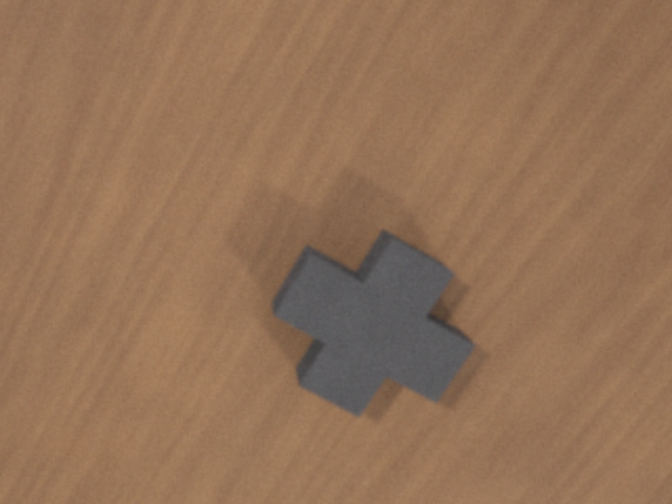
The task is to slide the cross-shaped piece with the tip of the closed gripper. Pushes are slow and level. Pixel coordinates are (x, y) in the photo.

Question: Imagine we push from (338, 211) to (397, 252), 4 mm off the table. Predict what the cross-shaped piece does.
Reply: It slides, and turns clockwise by about 25° (seen from above).
